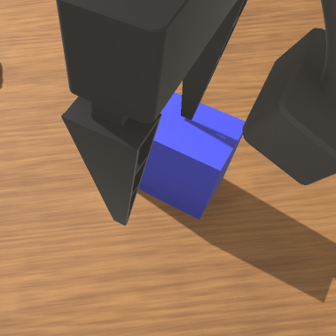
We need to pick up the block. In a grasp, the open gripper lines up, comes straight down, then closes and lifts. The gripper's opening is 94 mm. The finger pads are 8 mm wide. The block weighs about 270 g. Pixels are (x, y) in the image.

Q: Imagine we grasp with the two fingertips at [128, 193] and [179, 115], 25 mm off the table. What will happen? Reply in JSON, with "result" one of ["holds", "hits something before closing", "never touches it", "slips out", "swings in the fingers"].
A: {"result": "holds"}
